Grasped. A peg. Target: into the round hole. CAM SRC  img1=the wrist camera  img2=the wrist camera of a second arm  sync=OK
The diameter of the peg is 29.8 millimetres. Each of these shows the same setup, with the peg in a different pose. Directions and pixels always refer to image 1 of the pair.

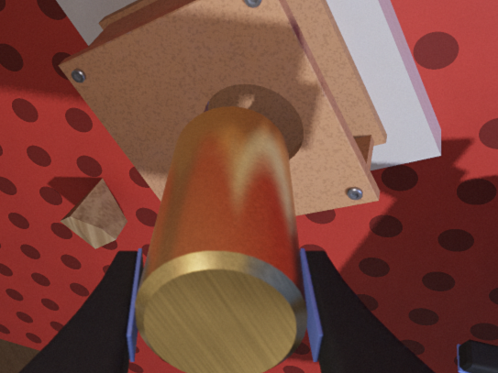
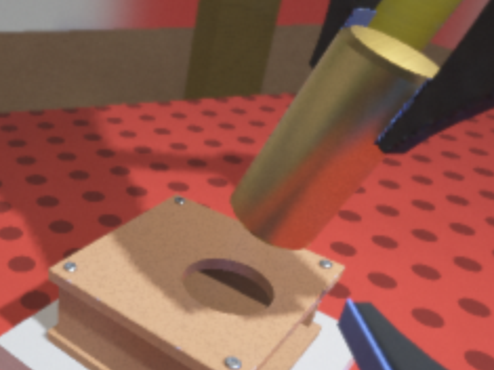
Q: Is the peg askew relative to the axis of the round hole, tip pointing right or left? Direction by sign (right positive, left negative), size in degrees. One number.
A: -9
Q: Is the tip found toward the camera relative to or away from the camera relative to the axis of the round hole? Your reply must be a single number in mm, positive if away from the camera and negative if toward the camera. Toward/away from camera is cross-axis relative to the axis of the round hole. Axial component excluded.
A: -9.4
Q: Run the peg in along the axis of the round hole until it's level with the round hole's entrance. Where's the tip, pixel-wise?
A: (254, 102)
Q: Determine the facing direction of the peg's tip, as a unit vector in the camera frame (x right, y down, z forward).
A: [0.08, -0.50, 0.86]

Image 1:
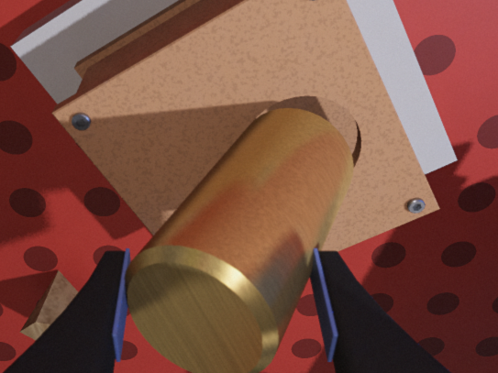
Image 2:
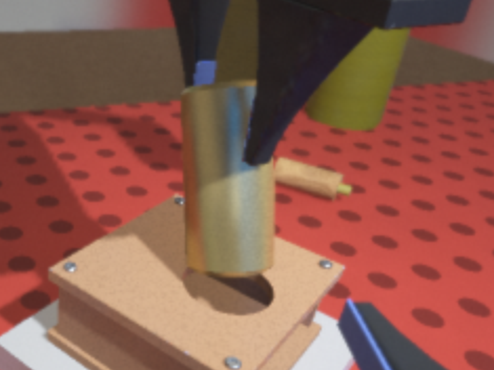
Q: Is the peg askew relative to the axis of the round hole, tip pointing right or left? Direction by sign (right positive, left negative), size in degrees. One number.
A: +23
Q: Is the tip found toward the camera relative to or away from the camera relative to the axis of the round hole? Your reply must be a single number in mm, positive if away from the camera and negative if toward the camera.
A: -1.4
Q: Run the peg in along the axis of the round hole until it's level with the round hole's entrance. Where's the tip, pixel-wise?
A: (293, 147)
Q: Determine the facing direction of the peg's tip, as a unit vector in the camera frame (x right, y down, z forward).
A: [0.42, -0.48, 0.77]

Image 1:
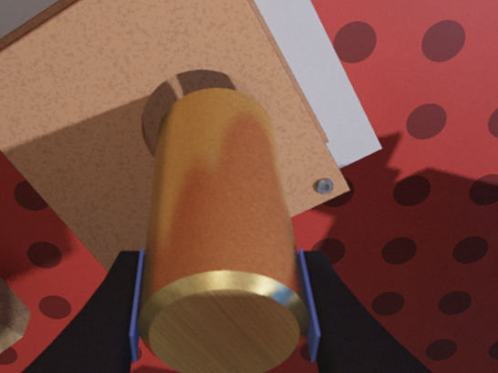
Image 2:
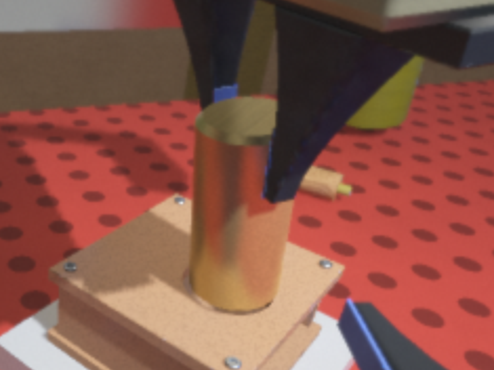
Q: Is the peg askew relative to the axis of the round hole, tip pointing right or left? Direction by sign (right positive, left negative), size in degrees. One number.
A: 0
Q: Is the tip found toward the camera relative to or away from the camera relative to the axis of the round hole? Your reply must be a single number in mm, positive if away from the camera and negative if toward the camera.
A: +0.8
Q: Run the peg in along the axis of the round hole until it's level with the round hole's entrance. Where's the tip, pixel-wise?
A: (215, 129)
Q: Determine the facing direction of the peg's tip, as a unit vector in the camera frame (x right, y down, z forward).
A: [0.00, -0.62, 0.78]

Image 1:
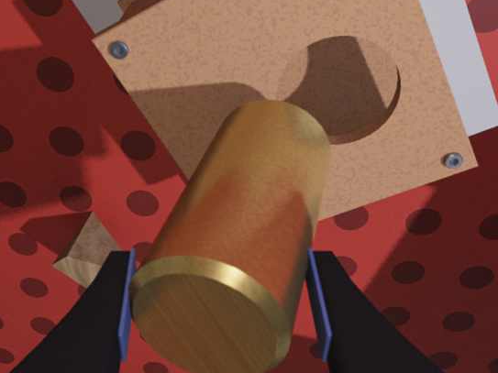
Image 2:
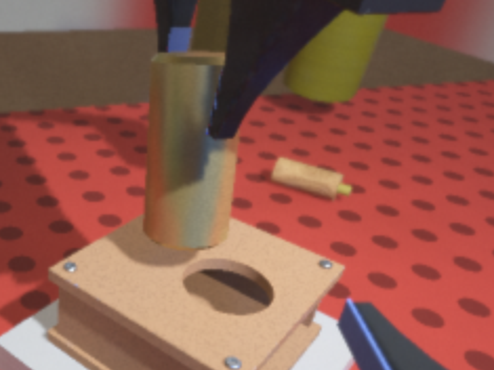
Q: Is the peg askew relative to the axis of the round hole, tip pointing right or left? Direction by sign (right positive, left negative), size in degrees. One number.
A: +11
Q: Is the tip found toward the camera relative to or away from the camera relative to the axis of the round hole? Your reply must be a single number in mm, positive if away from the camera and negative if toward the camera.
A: +7.5
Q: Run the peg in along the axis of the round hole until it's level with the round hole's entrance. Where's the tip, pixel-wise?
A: (273, 125)
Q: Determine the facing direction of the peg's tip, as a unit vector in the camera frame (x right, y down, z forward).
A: [0.30, -0.54, 0.79]

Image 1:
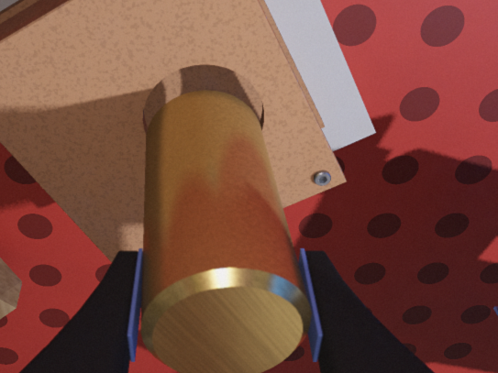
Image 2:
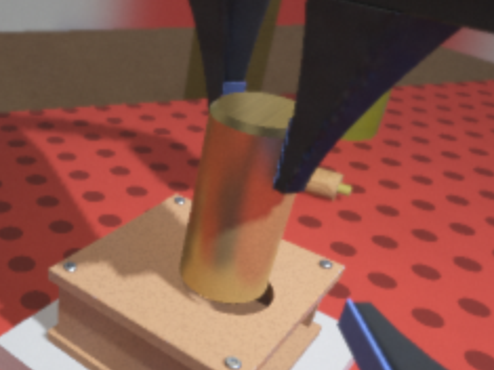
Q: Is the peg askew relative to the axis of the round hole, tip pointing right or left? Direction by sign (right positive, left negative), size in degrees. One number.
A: -2
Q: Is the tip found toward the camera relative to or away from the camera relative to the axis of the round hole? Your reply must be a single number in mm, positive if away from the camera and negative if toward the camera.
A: +3.1
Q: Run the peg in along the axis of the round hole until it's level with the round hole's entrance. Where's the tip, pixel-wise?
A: (203, 130)
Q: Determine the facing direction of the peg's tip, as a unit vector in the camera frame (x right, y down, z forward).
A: [-0.06, -0.61, 0.79]
